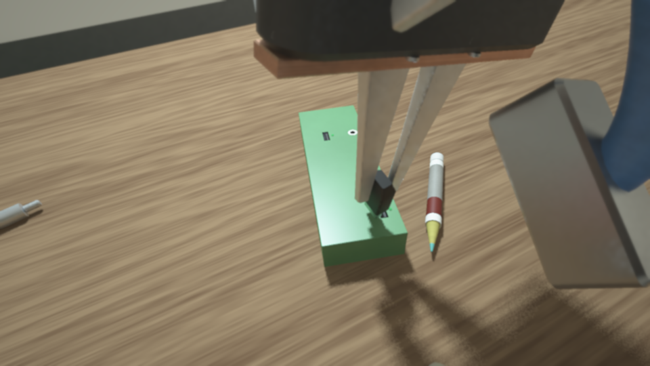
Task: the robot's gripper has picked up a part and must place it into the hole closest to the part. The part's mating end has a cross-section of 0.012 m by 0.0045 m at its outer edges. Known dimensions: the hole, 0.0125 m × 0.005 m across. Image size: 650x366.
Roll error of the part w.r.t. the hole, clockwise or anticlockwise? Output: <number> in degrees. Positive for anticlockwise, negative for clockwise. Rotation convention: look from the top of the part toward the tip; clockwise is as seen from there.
22
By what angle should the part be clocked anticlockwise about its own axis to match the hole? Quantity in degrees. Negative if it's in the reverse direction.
-22
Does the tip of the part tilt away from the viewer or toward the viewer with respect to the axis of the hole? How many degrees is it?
away, 20 degrees
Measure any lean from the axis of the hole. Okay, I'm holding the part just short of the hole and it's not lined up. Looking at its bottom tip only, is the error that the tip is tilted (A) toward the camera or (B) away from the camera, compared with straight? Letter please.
B
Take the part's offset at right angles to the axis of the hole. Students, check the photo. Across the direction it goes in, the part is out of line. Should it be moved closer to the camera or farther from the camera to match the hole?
Farther
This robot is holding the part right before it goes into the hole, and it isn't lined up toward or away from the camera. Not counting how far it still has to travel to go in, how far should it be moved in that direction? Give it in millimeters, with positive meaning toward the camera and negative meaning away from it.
-3.4 mm
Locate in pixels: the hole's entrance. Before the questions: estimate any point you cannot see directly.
(382, 210)
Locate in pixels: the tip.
(372, 209)
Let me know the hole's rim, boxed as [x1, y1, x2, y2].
[375, 202, 388, 218]
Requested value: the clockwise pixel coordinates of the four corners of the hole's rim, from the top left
(375, 203), (383, 202), (388, 217), (380, 218)
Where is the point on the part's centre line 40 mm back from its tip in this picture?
(381, 179)
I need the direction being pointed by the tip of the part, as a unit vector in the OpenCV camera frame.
[0.01, 0.45, 0.89]
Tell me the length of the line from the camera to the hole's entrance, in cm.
21.0 cm
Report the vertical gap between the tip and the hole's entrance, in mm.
3.5 mm
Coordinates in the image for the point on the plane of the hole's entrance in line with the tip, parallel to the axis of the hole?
(372, 213)
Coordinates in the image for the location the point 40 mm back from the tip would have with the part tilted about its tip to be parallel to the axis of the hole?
(375, 158)
